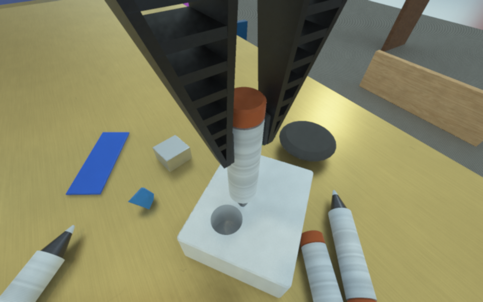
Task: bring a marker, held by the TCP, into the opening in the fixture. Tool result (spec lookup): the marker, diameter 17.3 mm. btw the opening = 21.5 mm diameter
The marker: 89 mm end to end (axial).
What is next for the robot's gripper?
Tilt the marker's rear end 2° right, pivoting on its bottom. Move the marker 10.7 mm left and 8.4 mm toward the camera. Then guide it straight in.
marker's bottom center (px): [242, 207]
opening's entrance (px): [226, 219]
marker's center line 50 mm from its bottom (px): [243, 161]
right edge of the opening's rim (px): [242, 219]
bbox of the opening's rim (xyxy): [210, 204, 242, 235]
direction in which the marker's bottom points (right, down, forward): [0.00, 0.67, 0.75]
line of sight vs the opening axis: 25°
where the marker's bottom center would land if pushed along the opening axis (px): [242, 207]
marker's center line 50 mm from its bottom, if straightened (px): [246, 160]
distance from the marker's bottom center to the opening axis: 13.6 mm
